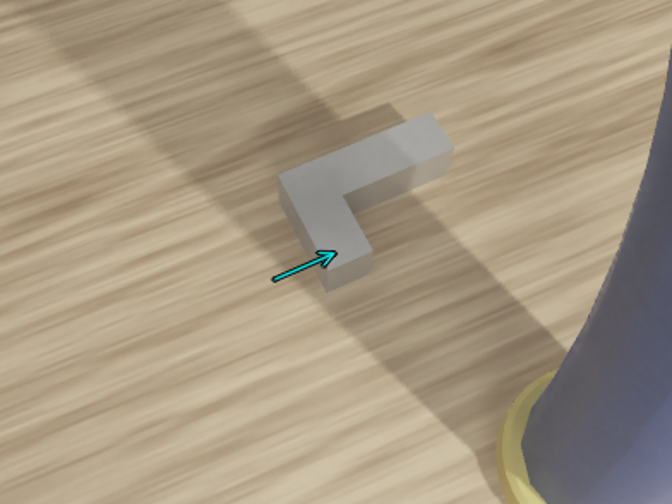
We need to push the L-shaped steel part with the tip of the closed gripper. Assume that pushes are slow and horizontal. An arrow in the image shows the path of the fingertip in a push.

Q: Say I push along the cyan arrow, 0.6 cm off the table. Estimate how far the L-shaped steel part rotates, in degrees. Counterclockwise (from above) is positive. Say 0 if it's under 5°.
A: 18
